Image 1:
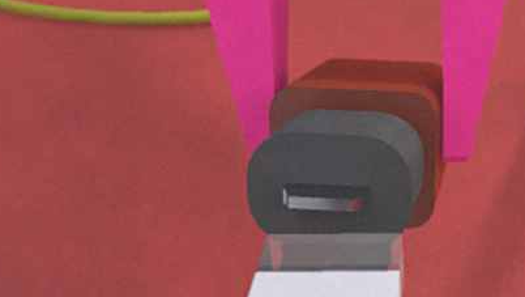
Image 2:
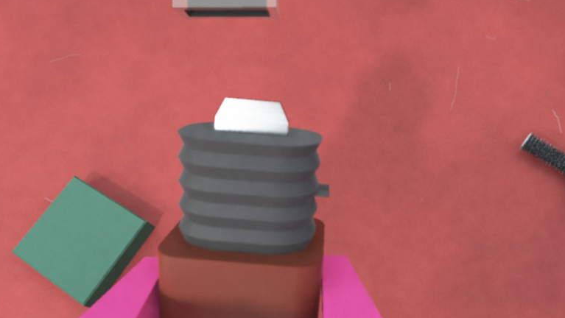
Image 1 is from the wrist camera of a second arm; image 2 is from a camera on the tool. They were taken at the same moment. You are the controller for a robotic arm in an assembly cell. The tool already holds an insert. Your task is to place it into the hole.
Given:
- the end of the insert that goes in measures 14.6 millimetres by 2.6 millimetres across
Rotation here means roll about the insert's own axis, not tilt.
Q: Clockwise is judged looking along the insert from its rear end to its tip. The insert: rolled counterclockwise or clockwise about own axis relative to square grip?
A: counterclockwise
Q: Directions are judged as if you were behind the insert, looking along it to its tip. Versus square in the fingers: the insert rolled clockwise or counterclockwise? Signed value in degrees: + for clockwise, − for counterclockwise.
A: -2
